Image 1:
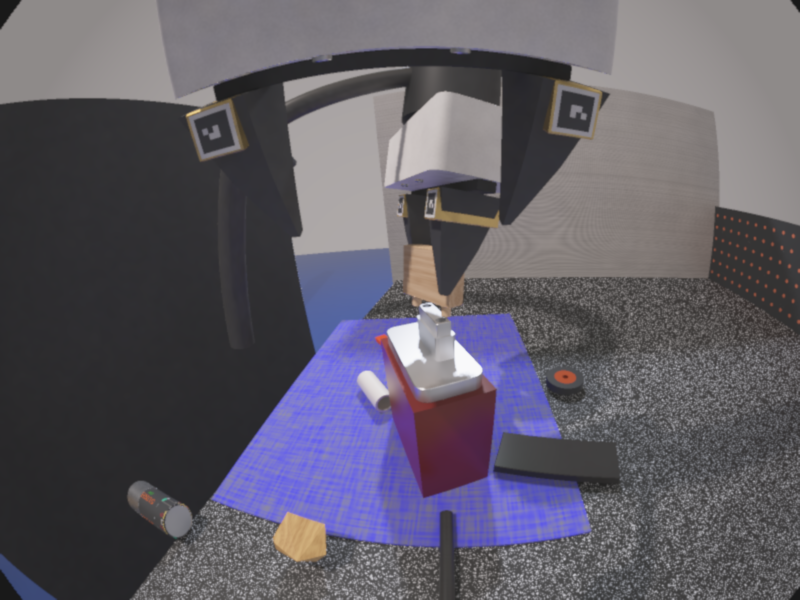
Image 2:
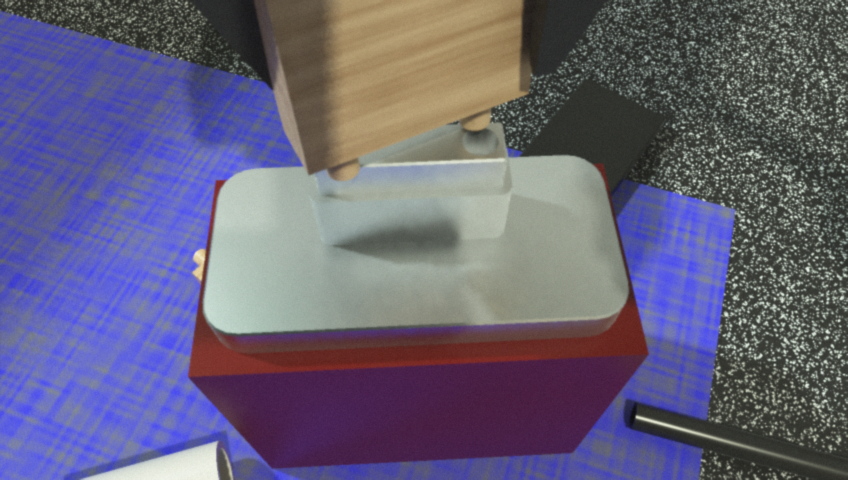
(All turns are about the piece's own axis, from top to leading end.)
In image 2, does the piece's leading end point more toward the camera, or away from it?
away
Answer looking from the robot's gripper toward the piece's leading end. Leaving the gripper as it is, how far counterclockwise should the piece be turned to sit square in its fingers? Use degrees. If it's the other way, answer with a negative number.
-24
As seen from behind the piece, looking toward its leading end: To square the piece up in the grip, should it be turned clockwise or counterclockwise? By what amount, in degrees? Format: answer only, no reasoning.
clockwise, 24°
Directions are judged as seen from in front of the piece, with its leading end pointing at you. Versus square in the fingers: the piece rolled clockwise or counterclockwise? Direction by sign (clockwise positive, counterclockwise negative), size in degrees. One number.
24
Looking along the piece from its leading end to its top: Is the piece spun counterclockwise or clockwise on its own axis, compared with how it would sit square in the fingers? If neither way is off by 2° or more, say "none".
clockwise
